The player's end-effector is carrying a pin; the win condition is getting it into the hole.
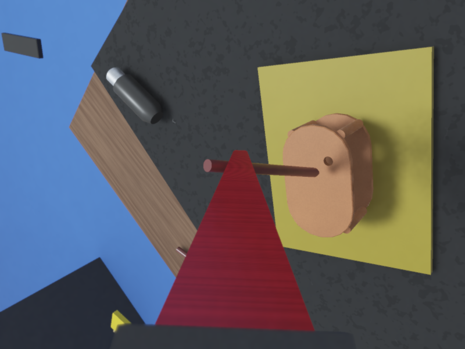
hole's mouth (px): (328, 161)
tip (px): (317, 172)
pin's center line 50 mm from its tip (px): (247, 168)
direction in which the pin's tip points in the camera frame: [0.71, 0.03, 0.70]
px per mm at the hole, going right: 1.9
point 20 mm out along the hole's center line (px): (310, 173)
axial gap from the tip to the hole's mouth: 7.9 mm
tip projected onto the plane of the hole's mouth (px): (324, 167)
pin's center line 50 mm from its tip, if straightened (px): (263, 211)
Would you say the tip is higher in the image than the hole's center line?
no
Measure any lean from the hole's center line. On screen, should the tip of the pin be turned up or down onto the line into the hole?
up
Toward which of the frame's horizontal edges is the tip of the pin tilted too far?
Toward the bottom edge
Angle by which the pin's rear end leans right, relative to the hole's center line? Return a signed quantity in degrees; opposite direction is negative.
-12
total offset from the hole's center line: 4.3 mm
